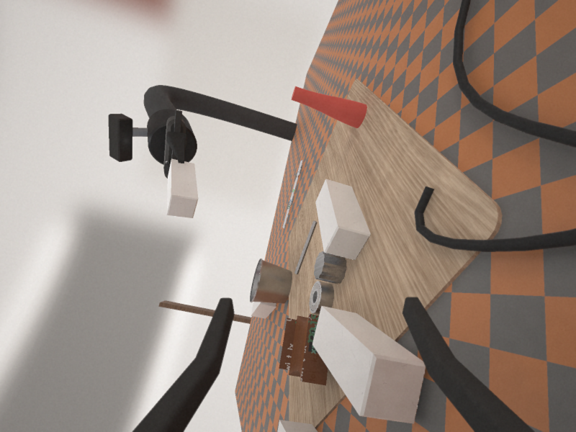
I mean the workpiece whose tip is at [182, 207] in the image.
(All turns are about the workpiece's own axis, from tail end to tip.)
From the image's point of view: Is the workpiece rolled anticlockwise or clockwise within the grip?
Clockwise
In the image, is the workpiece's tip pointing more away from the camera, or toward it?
Toward
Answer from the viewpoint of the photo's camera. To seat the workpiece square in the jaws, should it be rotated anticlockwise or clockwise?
Anticlockwise
